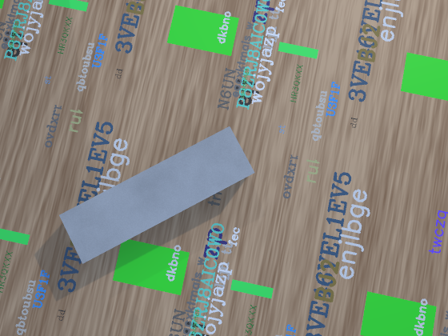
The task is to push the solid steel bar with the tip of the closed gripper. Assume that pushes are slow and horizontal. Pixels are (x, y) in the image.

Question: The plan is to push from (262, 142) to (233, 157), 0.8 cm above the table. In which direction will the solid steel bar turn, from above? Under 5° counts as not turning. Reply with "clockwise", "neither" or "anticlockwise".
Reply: neither
